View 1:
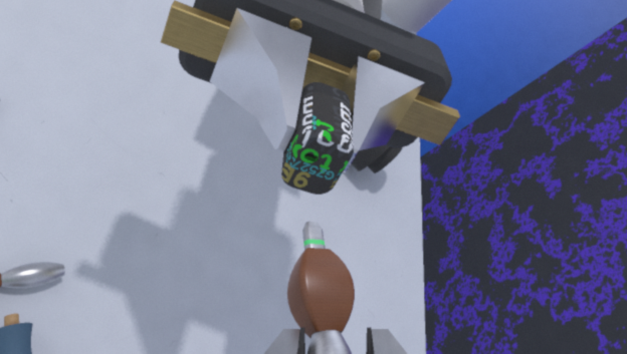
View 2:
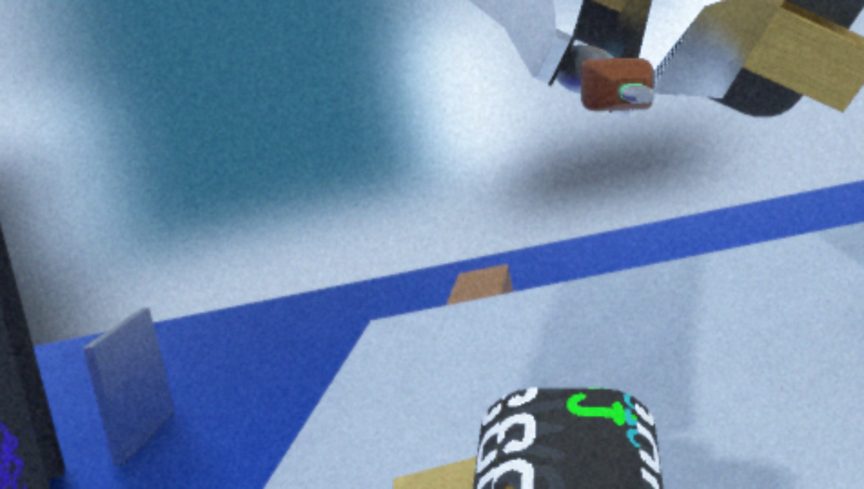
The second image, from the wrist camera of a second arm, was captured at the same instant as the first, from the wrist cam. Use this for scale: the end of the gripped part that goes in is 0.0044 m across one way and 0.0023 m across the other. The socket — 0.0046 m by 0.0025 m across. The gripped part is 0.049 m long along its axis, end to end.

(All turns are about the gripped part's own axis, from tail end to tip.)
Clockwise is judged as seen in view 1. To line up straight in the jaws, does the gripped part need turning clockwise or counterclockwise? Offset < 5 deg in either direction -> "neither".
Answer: Counterclockwise

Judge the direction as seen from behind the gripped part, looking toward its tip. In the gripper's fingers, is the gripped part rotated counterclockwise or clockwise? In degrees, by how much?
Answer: Clockwise, 24 deg

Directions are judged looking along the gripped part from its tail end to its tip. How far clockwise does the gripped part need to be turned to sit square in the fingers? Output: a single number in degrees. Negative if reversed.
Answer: -24
